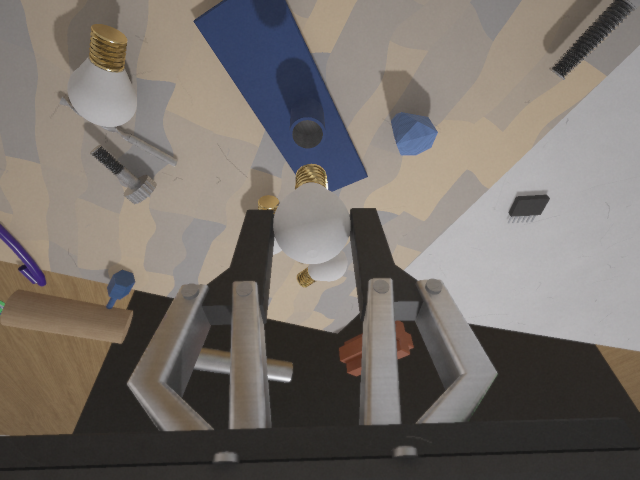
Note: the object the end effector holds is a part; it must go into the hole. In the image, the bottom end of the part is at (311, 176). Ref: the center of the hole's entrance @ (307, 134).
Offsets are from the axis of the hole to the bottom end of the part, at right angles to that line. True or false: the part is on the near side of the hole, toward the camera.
False

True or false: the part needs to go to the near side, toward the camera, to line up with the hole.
True

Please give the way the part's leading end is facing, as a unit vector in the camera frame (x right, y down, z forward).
[-0.03, -0.72, 0.70]

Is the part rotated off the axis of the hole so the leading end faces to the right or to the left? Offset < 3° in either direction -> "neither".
neither

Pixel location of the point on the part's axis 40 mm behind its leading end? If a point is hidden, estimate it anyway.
(312, 242)

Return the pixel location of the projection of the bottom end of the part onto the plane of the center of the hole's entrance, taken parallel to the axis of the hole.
(310, 137)

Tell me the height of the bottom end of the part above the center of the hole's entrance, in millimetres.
34 mm
